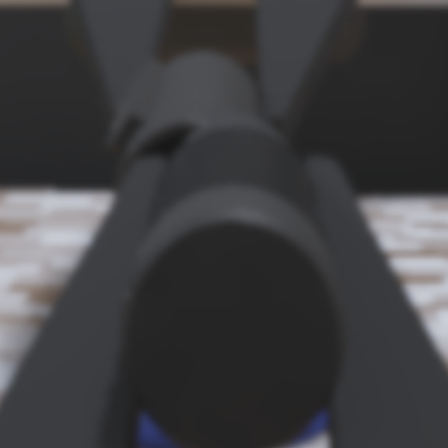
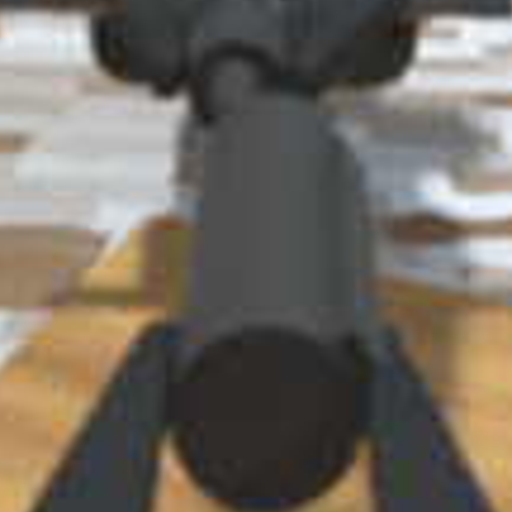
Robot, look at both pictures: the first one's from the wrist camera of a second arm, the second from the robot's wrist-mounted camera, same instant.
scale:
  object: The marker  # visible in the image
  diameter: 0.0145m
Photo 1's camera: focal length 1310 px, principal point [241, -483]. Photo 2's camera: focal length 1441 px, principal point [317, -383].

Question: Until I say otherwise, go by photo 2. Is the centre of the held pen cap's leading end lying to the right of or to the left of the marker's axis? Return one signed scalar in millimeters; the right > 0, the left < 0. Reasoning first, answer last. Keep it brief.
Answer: Leading end at [274, 163], marker at [232, 120]
Gap along the axis ≈ 0.9 mm
Pushed straight on, it lands at [274, 159]
Its miss has a component of 44.0 px to the right
Scale that way ≈ 8.2 px/mm
Offset = 44.0 / 8.2 = 5.4 mm
So: 5.4
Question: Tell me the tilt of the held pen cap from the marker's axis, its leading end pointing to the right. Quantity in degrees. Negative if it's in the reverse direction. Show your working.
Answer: Leading end at [274, 163]
30 mm back along its center line: [270, 303]
If it were straight, that would be at [270, 303]
The difference has a component of 0.0 px to the left
At about 9.91 px/mm, that's 0.0 / 9.91 = 0.0 mm
Its back end leans asin(0.0 / 30) = 0° that way
So: 0
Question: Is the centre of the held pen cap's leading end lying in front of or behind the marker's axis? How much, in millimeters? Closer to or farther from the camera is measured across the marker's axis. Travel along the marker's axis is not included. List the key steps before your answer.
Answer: Photo 2: leading end at [274, 163], marker at [232, 120]
Photo 1: leading end at [190, 203], marker at [235, 159]
Let g be the gap along the axis, d the offset away from photo 2's camera, and s the offset to the right in photo 2
s ≈ 5.4 mm
In photo 2 it looks 4.4 mm out along the axis: 0.42 g + 0.91 d - 0.03 s = 4.4
In photo 1 it looks -4.6 mm out along the axis: 0.22 g - 0.97 d - 0.06 s = -4.6
Solving: g = 0.9 mm, d = 4.6 mm
So: behind, 4.6 mm
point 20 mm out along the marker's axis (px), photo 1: [236, 121]
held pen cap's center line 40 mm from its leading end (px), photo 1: [200, 127]
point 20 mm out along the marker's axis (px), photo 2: [224, 202]
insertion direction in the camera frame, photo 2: [-0.02, -0.09, 1.00]
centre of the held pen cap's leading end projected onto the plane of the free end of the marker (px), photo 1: [189, 206]
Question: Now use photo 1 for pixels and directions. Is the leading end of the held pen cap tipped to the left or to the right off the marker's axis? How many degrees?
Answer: 0 degrees
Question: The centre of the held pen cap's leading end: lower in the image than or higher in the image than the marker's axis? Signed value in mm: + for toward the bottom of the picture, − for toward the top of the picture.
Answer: 4.9
